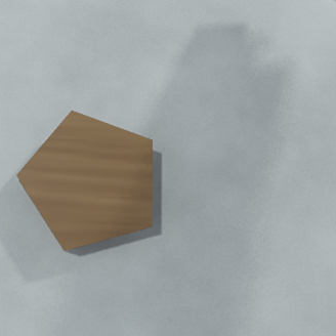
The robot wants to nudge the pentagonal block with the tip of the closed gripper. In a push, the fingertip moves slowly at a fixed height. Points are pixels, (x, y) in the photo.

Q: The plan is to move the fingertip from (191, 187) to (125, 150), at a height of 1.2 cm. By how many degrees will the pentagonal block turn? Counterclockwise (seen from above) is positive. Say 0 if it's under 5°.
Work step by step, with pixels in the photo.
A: In the photo, it goes mostly left.
The center of mass is at (90, 182).
The push's line passes above the center of mass.
Pushing left, above the center of mass, turns it counterclockwise.
Answer: 22
